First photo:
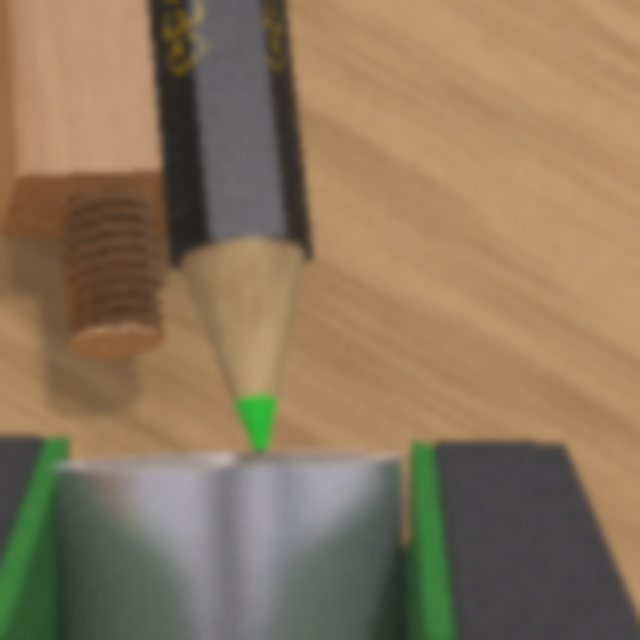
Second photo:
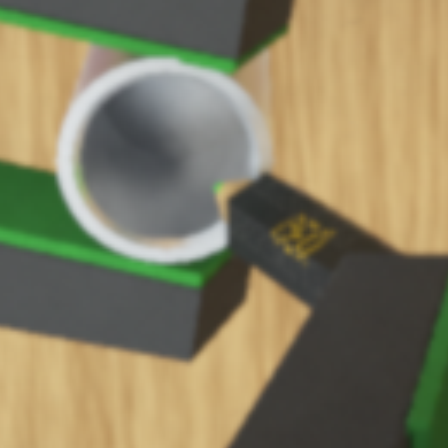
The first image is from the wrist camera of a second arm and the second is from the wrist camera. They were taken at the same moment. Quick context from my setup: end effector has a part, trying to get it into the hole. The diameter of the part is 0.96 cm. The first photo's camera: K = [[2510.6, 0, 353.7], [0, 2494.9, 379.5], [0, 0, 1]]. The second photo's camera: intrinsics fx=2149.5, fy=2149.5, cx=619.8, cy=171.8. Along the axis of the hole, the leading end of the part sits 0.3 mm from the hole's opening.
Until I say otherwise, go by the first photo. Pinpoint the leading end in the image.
(261, 449)
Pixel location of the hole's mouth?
(228, 459)
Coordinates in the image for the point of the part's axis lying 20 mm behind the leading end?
(233, 167)
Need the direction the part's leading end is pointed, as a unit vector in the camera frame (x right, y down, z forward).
[0.10, 0.94, -0.32]
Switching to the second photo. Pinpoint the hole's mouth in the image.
(166, 161)
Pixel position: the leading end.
(220, 187)
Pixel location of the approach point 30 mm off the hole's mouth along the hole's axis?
(154, 250)
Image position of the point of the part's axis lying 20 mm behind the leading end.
(292, 236)
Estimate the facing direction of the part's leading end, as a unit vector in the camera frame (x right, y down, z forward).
[-0.50, -0.23, 0.84]
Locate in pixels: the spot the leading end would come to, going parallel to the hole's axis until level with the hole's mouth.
(220, 186)
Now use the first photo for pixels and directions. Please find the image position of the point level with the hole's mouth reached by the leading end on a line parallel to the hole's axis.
(261, 454)
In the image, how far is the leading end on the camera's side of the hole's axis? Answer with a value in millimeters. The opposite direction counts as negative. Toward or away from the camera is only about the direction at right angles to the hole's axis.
-5.7
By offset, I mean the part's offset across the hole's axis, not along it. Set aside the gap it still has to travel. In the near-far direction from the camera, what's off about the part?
It's too far from the camera.
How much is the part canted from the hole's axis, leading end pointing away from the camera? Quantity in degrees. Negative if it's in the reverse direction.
-20
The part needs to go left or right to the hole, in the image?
Left
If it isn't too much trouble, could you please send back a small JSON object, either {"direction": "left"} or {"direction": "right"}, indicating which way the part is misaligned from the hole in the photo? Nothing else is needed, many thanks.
{"direction": "right"}
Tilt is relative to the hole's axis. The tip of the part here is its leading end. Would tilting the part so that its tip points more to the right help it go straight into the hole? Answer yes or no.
no
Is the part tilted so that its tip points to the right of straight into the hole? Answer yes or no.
yes
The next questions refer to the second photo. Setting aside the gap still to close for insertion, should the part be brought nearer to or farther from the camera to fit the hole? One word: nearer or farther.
nearer
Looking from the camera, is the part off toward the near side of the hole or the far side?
Far side
